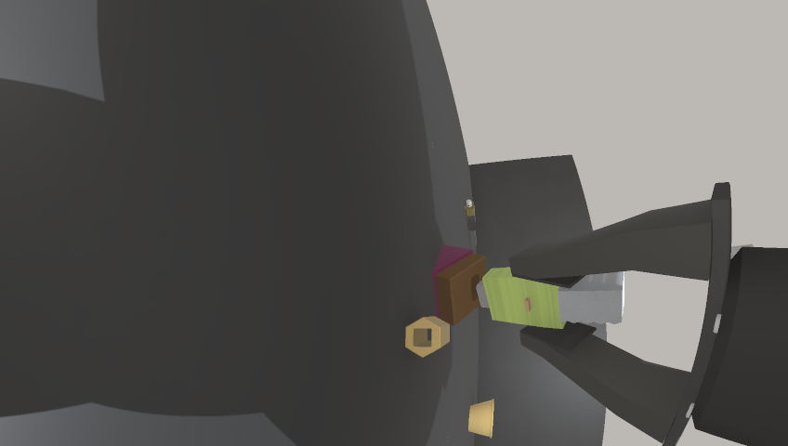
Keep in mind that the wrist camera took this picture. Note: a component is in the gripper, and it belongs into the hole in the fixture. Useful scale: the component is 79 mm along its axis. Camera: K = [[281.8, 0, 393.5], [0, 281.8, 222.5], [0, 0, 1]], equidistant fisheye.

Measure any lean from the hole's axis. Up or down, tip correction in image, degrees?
Up 9°

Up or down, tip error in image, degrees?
Down 9°

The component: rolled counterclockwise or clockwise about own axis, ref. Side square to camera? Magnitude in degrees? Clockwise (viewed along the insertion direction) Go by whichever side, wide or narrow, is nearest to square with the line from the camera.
Counterclockwise, 34 deg

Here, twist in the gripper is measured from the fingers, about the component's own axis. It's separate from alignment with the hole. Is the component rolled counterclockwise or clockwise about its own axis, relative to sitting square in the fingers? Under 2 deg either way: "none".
Counterclockwise

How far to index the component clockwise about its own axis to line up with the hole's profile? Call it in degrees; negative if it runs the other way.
5
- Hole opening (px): (475, 287)
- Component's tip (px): (481, 293)
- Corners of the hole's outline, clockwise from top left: (470, 278), (478, 272), (480, 296), (472, 302)
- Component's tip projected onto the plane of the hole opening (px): (474, 292)
